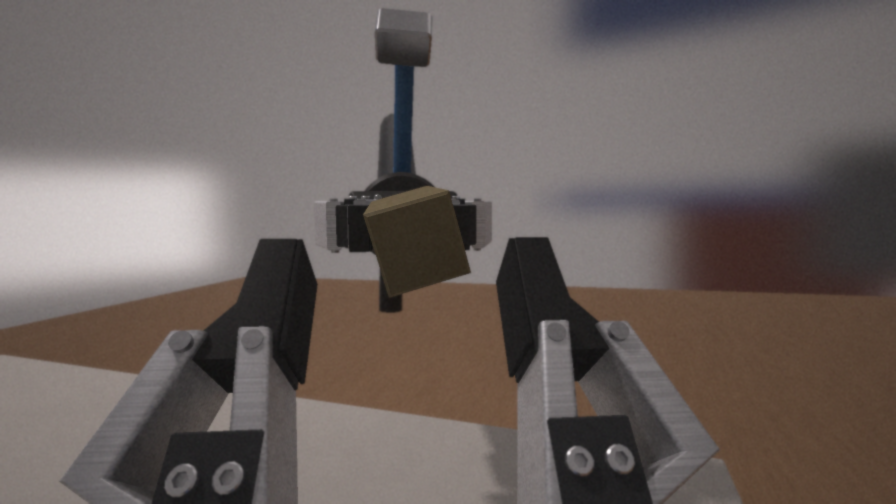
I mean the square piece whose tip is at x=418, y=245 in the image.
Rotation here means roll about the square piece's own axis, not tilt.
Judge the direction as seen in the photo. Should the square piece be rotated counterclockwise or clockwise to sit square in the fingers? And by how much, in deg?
Clockwise, 16 deg
